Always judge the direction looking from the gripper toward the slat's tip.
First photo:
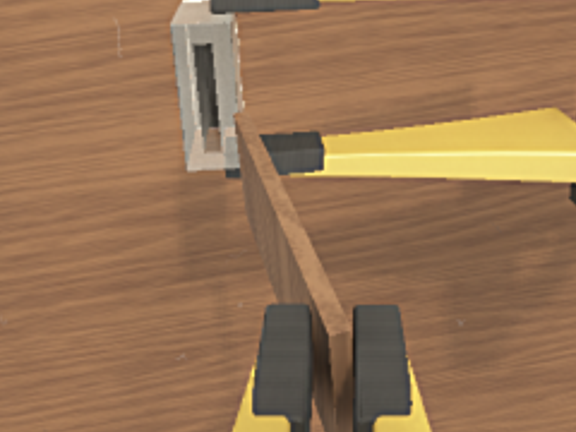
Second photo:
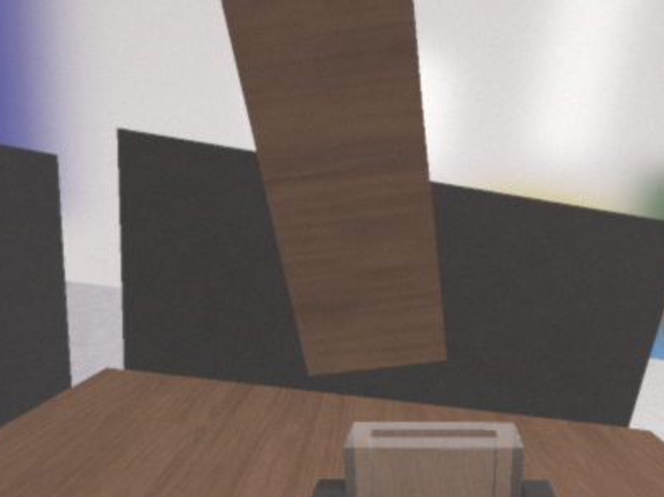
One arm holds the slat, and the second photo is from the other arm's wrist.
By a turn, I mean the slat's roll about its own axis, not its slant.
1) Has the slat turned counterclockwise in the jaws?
Yes
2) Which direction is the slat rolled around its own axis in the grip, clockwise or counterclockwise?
Counterclockwise
